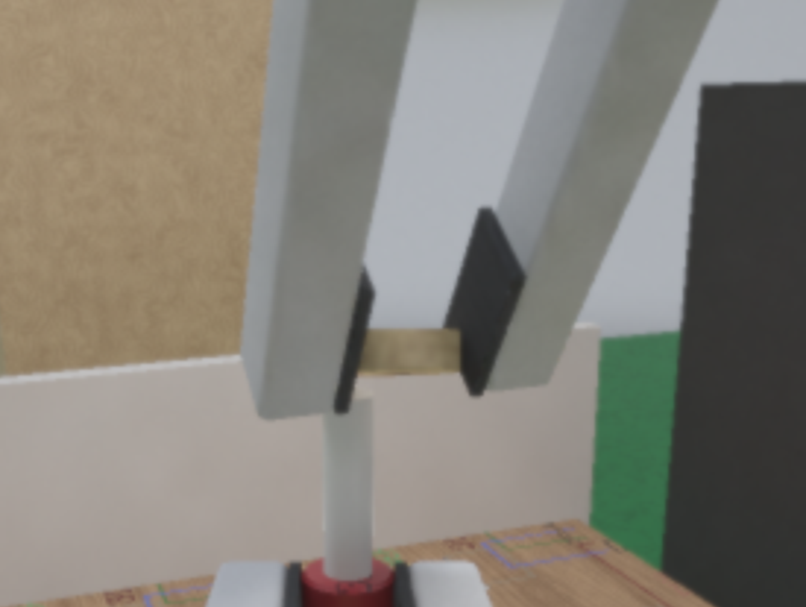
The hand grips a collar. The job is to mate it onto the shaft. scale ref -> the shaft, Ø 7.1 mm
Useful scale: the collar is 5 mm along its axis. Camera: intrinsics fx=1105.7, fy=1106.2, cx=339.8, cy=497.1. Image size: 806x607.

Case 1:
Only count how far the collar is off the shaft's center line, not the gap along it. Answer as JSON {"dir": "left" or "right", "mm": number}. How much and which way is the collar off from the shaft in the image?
{"dir": "right", "mm": 6.5}
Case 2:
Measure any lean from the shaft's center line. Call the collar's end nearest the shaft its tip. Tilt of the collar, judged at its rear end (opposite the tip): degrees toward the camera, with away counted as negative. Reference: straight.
-16°
